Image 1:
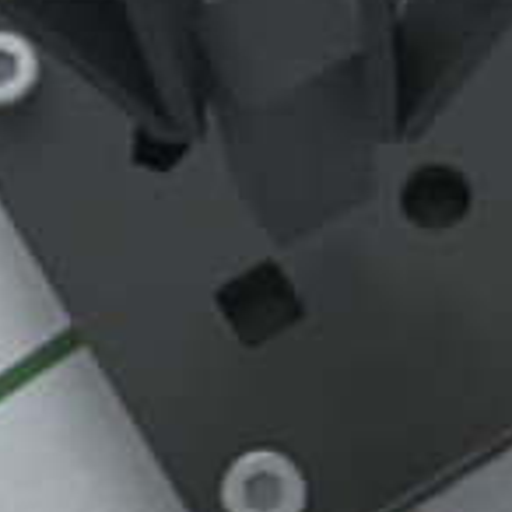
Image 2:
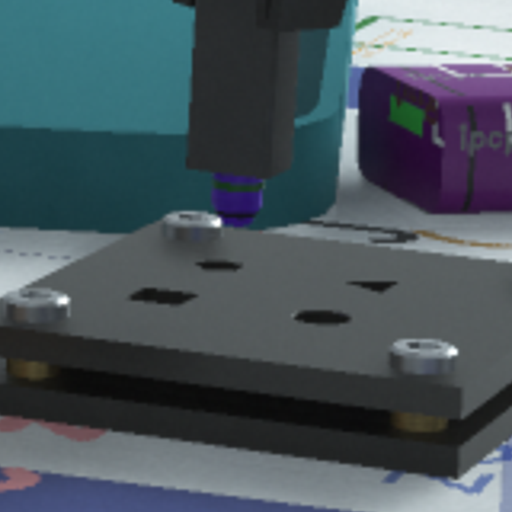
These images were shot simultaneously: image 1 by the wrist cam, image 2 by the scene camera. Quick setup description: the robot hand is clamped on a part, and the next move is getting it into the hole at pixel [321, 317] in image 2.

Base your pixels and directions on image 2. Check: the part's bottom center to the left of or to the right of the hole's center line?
left
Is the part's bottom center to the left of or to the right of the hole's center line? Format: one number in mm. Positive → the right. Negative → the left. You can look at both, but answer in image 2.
-8.5
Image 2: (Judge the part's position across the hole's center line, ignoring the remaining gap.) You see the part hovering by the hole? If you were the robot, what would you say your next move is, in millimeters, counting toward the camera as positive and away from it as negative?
+5.0 mm
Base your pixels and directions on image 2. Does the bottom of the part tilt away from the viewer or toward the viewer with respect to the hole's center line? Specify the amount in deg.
1.0° away
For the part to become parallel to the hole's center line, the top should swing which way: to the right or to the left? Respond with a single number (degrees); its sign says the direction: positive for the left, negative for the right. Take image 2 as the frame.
0.7
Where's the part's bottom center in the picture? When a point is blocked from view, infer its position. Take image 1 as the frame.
(308, 207)
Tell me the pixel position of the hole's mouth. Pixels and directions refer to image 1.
(436, 196)
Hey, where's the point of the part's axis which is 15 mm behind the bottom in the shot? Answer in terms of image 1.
(294, 128)
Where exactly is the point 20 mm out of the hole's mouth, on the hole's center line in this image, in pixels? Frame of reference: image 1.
(431, 91)
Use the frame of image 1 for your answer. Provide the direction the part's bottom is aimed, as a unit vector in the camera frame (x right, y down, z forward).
[0.00, 0.25, 0.97]
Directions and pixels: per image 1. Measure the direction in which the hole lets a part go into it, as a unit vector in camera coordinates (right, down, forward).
[0.02, 0.25, 0.97]
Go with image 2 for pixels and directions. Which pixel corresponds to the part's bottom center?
(235, 223)
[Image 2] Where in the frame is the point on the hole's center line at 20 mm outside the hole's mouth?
(332, 104)
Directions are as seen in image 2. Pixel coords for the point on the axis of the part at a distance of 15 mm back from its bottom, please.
(245, 65)
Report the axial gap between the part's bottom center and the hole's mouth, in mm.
7.4
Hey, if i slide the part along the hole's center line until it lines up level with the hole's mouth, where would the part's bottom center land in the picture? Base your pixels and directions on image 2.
(231, 300)
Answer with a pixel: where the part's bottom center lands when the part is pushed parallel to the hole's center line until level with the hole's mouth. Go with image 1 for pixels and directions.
(316, 240)
